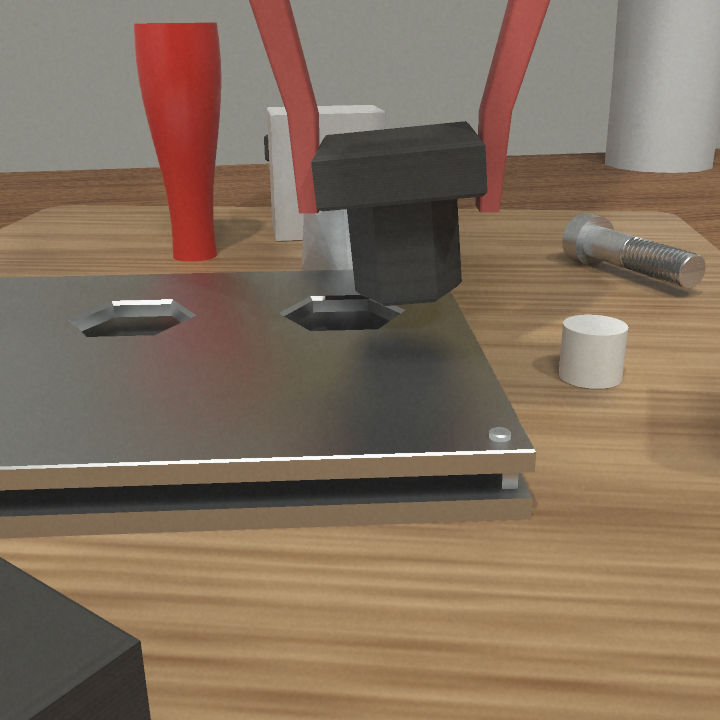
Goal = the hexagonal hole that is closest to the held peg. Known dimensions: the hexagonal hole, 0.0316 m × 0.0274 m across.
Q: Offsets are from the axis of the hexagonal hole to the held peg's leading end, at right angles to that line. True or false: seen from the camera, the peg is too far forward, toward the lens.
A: True

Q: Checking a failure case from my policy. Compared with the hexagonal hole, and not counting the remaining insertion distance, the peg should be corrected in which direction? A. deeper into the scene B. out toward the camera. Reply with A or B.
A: A

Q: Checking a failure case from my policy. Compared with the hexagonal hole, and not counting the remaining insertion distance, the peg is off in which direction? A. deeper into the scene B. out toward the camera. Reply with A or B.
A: B

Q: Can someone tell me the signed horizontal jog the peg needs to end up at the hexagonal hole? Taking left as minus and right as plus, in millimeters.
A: -17 mm

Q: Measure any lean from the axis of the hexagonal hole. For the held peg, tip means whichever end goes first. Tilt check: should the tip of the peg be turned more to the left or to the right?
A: left
